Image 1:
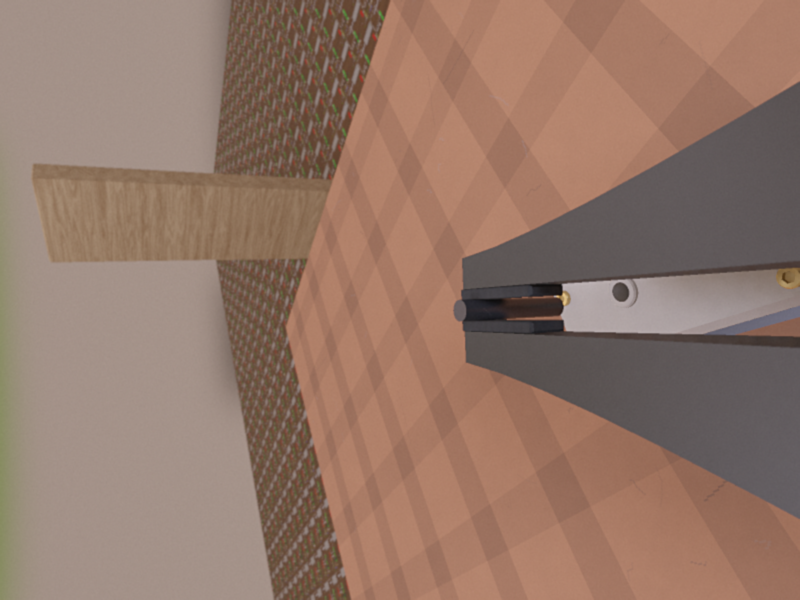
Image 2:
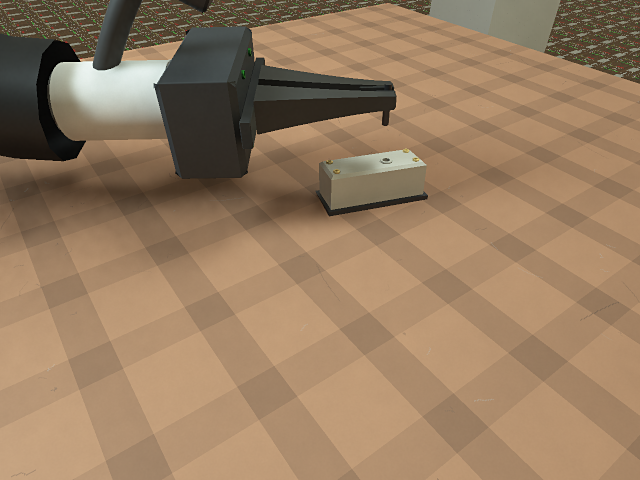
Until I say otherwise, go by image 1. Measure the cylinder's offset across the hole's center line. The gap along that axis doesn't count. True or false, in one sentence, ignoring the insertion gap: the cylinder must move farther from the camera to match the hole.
True, it must move farther from the camera.
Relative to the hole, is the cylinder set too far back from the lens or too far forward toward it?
Too far forward toward the lens, 2 mm.
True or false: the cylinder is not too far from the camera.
True
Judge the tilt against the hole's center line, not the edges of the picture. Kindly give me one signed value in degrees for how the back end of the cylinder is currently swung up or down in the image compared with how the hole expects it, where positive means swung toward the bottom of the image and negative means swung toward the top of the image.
-7°
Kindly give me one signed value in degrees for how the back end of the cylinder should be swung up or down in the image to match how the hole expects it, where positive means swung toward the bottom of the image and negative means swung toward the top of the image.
+7°
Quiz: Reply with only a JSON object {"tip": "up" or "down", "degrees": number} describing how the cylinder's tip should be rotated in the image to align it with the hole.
{"tip": "up", "degrees": 7}
